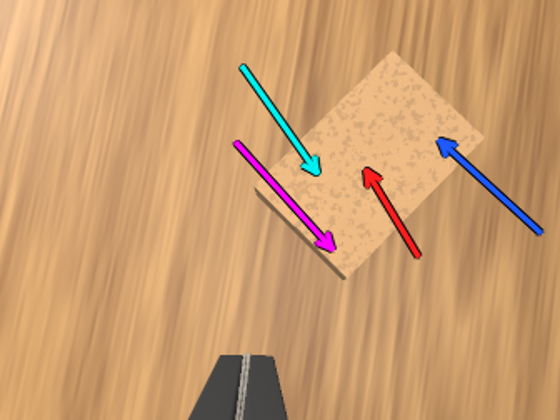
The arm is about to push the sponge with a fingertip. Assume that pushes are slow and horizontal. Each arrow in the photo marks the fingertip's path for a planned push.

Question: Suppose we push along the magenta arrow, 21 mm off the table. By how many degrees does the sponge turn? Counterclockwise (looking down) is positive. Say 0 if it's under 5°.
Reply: 43
